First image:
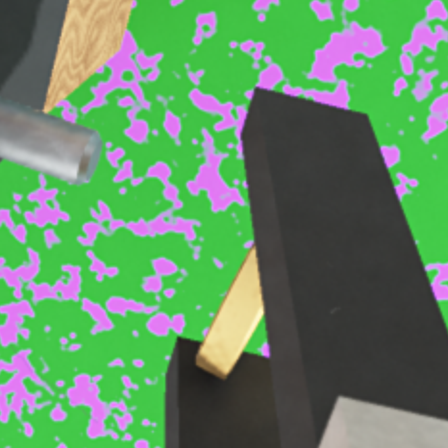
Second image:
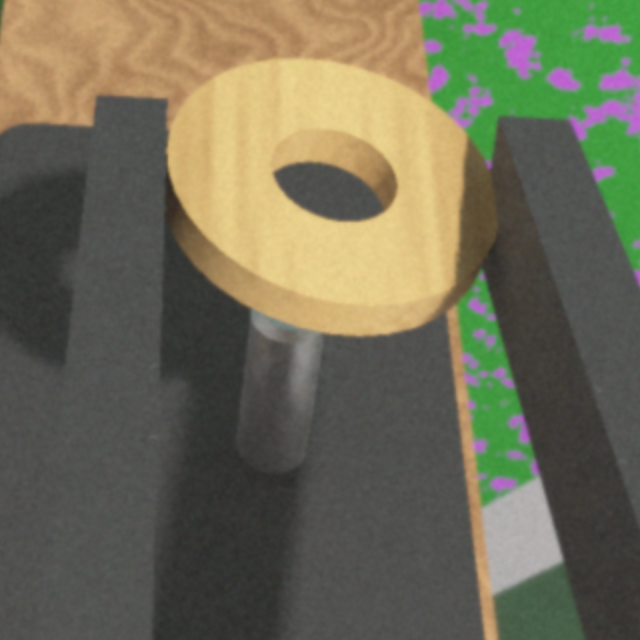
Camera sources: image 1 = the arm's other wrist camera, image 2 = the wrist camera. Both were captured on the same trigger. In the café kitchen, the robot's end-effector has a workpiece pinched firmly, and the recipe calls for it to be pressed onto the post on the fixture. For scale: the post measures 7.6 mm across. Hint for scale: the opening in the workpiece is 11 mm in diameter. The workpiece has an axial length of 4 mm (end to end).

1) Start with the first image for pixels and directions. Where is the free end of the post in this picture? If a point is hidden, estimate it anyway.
(94, 160)
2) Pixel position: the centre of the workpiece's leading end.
(251, 257)
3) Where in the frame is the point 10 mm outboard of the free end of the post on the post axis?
(166, 186)
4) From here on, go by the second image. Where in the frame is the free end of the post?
(289, 308)
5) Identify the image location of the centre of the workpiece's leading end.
(323, 207)
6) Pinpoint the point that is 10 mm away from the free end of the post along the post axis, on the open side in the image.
(299, 237)
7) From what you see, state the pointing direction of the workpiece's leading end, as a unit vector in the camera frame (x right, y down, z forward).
[-0.17, 0.69, 0.70]
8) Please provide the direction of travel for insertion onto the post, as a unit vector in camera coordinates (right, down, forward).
[-0.04, 0.74, 0.68]
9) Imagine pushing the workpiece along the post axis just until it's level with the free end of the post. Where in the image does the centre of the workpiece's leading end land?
(296, 390)
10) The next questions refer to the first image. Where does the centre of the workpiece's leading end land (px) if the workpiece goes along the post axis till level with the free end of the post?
(67, 191)
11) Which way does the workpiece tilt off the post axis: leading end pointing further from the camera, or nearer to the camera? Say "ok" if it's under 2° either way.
ok
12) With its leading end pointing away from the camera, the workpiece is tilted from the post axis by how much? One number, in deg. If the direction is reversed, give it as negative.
-1
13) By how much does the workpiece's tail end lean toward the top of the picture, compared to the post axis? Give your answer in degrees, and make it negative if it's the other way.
-8
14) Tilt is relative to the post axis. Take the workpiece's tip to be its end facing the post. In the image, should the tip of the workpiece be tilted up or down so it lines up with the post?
down
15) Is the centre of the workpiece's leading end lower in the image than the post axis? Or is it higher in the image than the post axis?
lower
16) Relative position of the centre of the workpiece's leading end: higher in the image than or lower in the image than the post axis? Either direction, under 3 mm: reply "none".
lower
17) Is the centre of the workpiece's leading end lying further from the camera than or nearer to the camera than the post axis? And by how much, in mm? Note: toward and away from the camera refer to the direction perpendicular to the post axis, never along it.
nearer, 9.6 mm
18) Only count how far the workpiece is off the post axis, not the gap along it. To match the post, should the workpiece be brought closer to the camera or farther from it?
Farther
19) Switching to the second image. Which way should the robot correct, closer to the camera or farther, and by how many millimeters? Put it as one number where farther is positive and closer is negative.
+10.6 mm
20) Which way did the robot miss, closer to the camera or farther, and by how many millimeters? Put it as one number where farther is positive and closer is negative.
-10.6 mm
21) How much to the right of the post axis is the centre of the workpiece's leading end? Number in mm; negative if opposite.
+1.8
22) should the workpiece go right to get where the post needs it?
no
